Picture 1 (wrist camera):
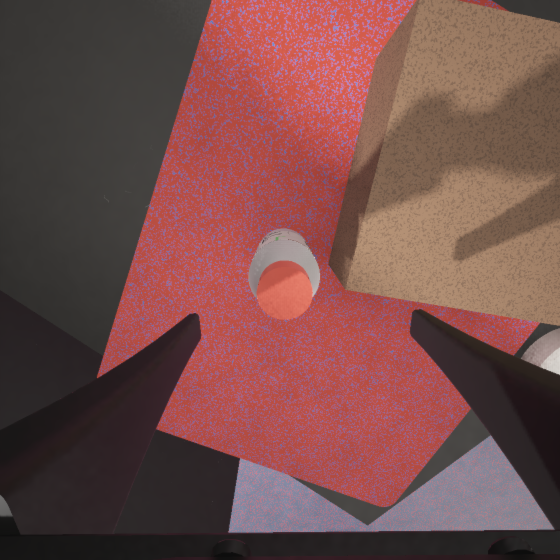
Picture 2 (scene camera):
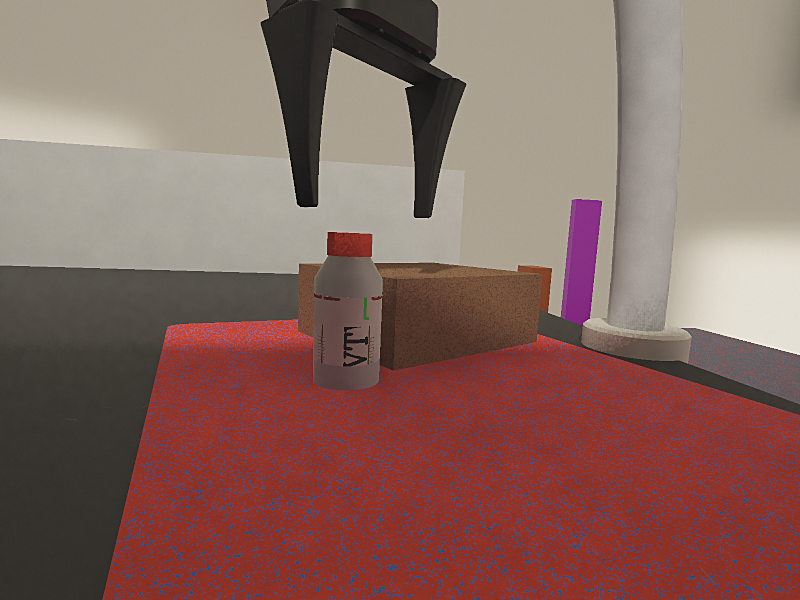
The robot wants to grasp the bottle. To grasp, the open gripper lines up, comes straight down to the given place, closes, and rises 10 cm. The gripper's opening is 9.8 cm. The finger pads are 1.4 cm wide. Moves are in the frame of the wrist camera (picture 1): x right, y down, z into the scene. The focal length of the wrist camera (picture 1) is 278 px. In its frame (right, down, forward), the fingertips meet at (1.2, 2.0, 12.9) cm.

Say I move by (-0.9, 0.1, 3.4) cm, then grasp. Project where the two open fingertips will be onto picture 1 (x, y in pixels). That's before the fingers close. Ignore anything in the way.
(202, 318) and (369, 315)

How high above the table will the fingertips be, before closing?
7.5 cm

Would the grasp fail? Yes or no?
Yes

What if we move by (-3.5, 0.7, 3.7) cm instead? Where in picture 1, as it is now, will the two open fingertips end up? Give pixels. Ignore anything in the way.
(159, 326) and (322, 323)

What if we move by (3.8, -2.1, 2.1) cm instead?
(281, 281) and (463, 277)
